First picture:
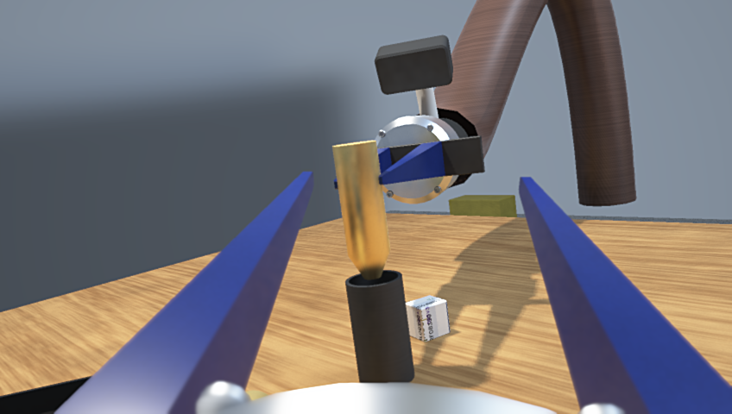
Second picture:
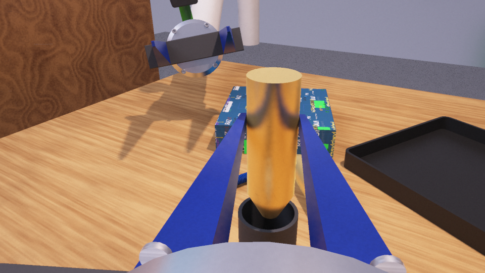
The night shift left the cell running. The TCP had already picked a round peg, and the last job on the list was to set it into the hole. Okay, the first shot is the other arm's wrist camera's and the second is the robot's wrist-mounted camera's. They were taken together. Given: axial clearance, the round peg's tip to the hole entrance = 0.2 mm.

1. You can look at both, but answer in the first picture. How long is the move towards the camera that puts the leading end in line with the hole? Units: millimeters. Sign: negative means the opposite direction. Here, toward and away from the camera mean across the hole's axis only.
1.5
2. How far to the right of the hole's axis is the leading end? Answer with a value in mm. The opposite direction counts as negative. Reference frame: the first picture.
-0.5
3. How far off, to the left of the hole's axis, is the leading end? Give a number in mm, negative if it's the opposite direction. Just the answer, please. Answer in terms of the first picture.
0.5
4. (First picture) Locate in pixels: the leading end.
[372, 277]
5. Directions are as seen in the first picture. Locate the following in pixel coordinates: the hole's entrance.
[373, 278]
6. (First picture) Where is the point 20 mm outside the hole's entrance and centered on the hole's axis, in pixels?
[368, 241]
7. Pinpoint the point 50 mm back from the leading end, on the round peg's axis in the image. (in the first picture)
[359, 183]
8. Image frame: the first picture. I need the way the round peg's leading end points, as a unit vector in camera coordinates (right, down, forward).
[0.13, 0.98, 0.14]
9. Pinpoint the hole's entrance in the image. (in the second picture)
[268, 211]
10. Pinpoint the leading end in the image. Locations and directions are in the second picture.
[269, 212]
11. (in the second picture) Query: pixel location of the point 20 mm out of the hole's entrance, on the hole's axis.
[268, 177]
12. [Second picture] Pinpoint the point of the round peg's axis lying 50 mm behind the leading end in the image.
[272, 121]
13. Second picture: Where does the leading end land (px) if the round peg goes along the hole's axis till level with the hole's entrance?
[269, 213]
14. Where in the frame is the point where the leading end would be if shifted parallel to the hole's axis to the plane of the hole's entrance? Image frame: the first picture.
[372, 277]
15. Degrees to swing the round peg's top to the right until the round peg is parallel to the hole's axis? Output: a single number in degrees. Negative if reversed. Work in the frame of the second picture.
0
